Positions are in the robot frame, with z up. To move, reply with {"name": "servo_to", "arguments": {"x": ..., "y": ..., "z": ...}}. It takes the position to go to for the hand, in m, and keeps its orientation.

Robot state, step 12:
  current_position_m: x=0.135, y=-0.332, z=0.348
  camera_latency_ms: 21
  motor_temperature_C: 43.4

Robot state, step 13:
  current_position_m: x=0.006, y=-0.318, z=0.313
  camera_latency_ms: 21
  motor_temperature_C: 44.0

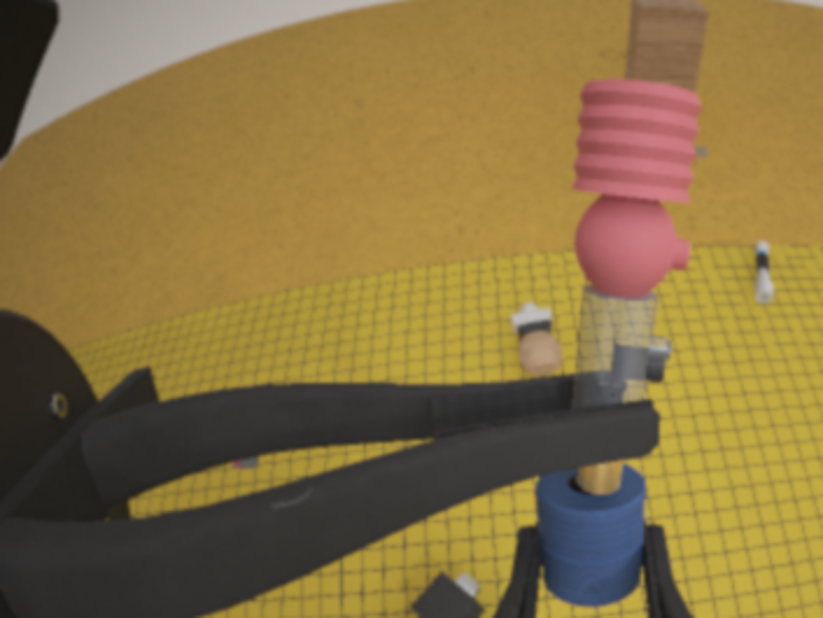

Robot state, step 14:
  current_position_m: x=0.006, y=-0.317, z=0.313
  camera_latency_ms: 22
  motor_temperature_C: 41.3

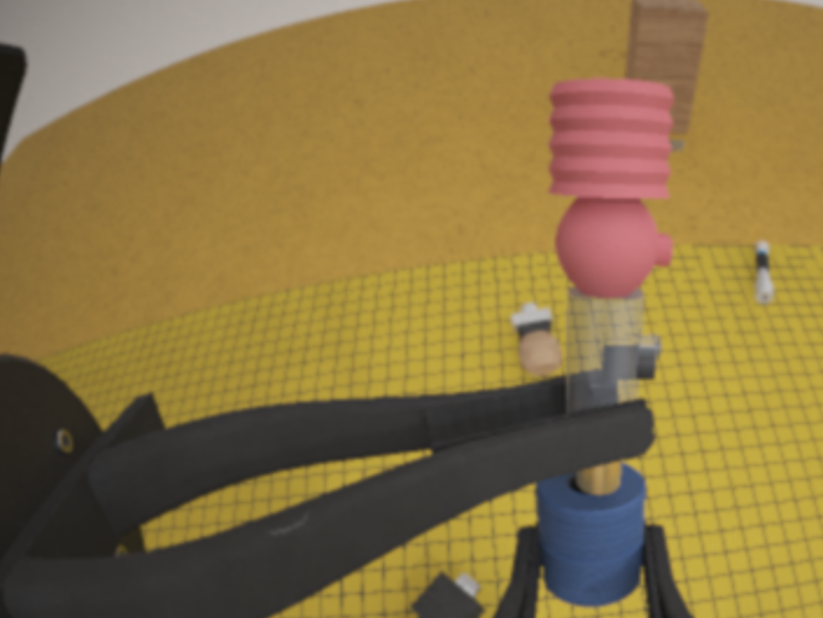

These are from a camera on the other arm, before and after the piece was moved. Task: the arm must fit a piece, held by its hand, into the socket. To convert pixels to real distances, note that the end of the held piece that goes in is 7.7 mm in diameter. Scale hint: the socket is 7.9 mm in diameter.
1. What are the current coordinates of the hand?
x=0.006, y=-0.317, z=0.313

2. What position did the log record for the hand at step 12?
x=0.135, y=-0.332, z=0.348

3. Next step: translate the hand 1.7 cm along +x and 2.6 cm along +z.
{"name": "servo_to", "arguments": {"x": 0.023, "y": -0.317, "z": 0.339}}
